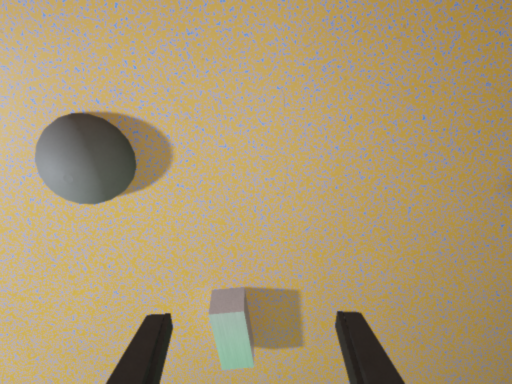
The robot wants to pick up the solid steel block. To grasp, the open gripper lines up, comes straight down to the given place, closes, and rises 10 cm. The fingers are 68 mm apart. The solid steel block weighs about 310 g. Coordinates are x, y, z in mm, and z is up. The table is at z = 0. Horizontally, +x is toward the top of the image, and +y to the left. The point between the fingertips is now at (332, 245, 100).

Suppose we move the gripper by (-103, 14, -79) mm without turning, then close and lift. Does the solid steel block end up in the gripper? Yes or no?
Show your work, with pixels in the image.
Open fingertips: (189, 333) and (279, 332)
Their height above the table: 22 mm
Way in: clear.
The fingers overlap it by 3 mm from their tips.
Width at the pads: 26 mm
Once gripped, the pads press on it head-on.
Weight: about 310 g
Center of mass: (233, 329), 7 mm horizontally from the middle of where it's gripped
The pads can hold that.
Answer: Yes

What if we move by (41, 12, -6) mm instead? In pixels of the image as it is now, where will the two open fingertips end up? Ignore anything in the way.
(130, 230) and (311, 228)

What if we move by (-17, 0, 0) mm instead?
(176, 347) and (331, 345)

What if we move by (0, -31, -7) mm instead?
(246, 306) and (402, 304)

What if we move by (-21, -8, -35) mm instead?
(204, 295) and (331, 294)
